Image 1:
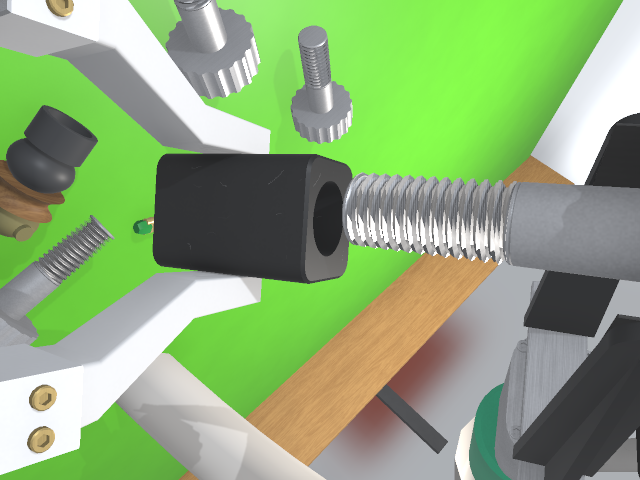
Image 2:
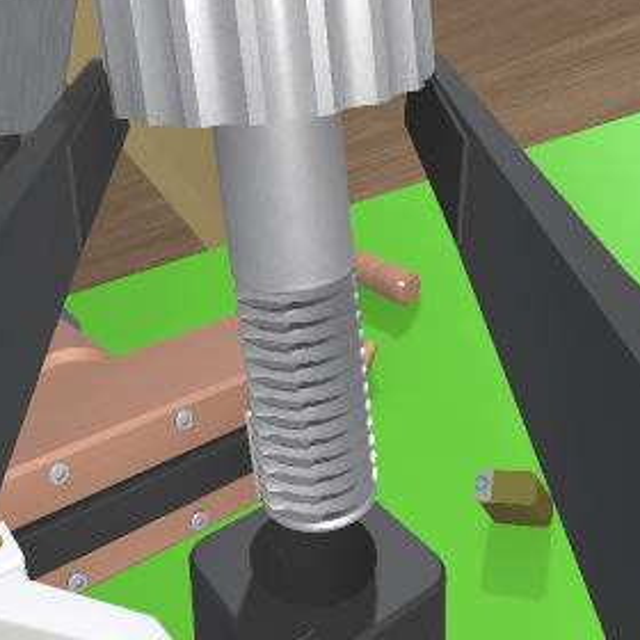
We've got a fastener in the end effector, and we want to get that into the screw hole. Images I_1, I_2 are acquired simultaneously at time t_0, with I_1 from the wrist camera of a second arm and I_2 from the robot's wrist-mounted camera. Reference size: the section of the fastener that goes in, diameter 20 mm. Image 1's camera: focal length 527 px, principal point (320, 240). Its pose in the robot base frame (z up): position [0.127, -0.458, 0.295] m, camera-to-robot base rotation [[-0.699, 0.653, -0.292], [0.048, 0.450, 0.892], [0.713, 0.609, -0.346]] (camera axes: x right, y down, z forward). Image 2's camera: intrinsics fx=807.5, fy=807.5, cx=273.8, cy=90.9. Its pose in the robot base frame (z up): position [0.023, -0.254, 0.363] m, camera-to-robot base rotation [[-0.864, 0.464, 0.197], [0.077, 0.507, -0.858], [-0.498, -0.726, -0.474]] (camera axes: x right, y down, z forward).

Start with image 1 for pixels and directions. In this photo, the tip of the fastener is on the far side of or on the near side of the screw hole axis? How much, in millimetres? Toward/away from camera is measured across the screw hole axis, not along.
2 mm to the near side
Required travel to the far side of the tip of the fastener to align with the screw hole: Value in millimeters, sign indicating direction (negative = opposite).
2
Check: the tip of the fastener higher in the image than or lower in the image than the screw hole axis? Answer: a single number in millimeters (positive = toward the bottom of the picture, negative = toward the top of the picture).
-3
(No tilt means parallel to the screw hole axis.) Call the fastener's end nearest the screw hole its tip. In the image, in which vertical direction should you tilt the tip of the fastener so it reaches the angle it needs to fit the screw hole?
Down
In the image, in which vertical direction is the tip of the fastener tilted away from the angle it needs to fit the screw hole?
Up
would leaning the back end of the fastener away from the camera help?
yes
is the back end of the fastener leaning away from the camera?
no
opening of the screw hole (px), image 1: (329, 218)
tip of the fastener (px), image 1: (357, 209)
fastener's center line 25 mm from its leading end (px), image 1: (449, 217)
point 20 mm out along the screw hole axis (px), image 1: (399, 223)
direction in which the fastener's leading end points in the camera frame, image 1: [-0.87, -0.11, 0.48]
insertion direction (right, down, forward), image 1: [-0.91, -0.07, 0.41]
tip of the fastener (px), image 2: (319, 492)
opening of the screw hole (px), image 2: (312, 552)
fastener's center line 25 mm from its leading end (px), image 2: (303, 353)
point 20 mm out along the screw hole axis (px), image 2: (309, 446)
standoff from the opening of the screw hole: 9 mm
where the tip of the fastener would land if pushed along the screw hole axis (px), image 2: (320, 537)
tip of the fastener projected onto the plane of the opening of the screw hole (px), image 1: (327, 207)
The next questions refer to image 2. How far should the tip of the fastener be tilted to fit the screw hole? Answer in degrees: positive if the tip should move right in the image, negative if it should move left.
-4°
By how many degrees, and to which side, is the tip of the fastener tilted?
4° to the right
